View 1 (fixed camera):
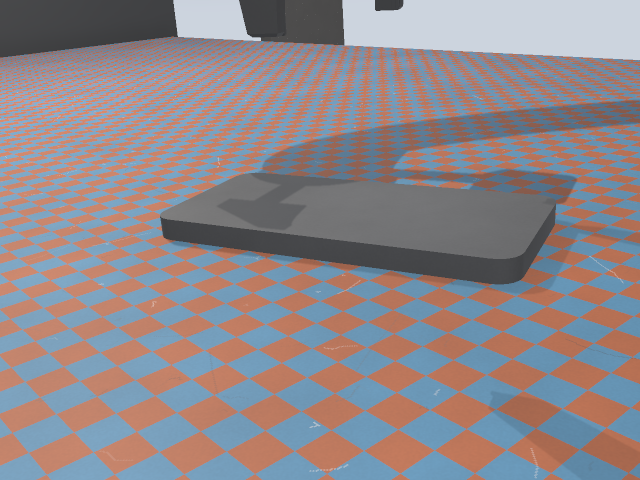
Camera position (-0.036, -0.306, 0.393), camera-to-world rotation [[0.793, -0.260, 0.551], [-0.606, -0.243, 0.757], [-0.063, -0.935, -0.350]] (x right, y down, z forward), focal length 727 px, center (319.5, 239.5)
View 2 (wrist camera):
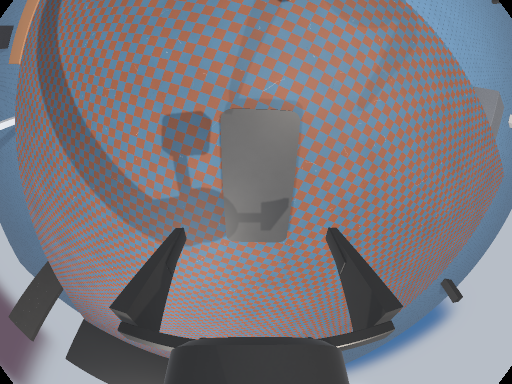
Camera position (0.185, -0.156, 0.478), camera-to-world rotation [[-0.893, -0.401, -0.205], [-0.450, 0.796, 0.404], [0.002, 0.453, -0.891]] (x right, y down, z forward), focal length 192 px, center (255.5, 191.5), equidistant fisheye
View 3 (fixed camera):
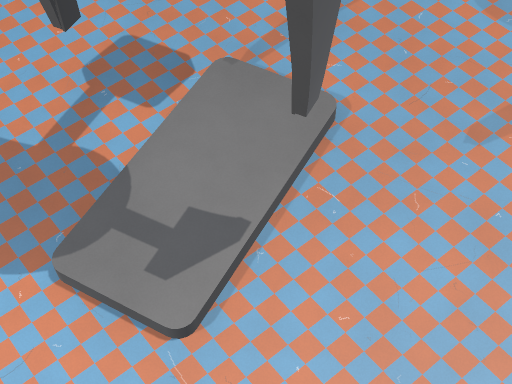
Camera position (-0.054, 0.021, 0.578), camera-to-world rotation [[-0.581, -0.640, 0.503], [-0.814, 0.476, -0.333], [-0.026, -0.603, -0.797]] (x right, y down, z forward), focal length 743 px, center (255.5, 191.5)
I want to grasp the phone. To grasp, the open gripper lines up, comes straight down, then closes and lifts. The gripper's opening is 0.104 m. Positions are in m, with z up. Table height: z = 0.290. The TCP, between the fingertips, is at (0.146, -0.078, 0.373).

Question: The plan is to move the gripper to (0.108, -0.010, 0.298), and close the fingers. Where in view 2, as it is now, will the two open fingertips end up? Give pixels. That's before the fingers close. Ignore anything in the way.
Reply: (217, 243) and (298, 243)

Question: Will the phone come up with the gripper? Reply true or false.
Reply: false
